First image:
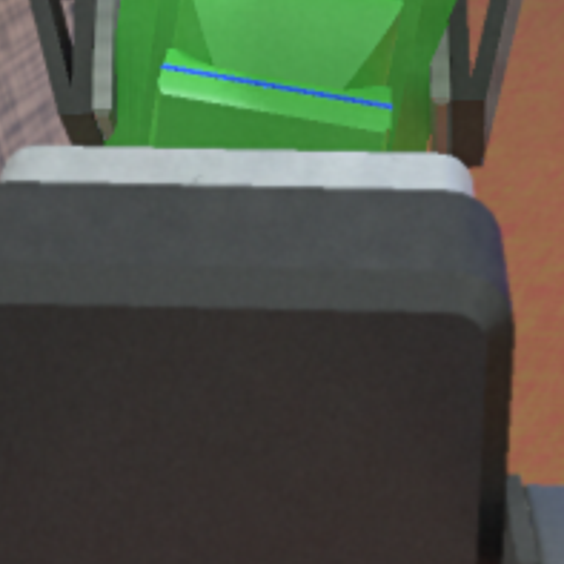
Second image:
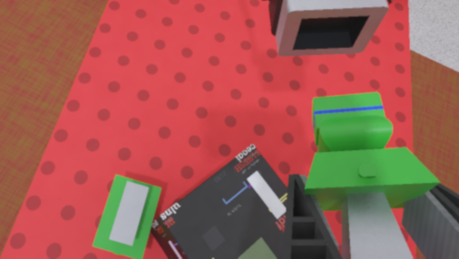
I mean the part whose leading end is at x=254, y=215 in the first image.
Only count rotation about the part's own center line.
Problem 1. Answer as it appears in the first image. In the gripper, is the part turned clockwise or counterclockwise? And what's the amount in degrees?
clockwise, 12.9°
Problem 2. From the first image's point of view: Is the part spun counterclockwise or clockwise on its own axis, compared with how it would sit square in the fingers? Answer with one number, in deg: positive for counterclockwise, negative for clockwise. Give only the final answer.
-12.9
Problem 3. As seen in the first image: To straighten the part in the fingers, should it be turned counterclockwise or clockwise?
counterclockwise
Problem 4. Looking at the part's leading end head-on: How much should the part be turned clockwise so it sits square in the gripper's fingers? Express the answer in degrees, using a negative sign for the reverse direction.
-12.9
